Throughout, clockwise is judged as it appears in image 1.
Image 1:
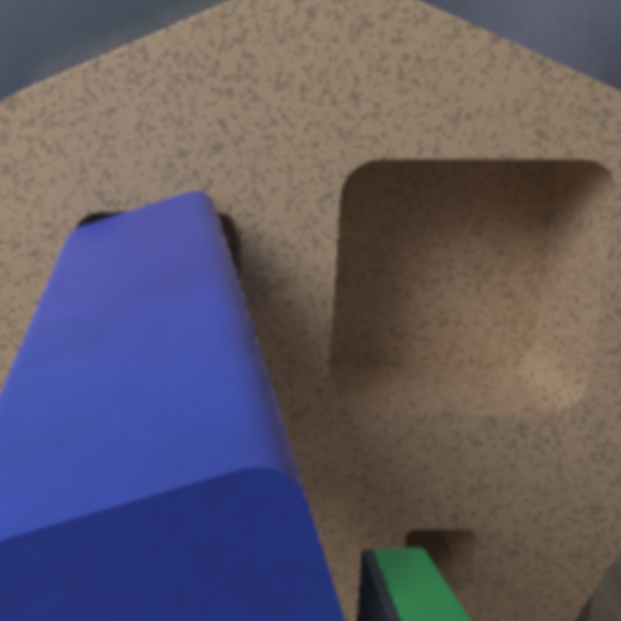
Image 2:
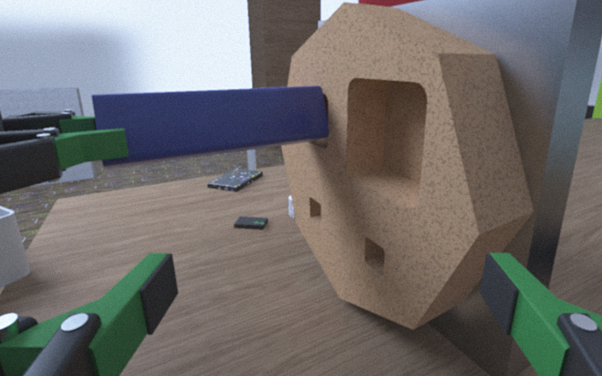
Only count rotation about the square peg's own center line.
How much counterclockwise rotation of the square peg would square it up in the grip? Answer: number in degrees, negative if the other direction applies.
-18

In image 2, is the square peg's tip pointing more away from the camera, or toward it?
away
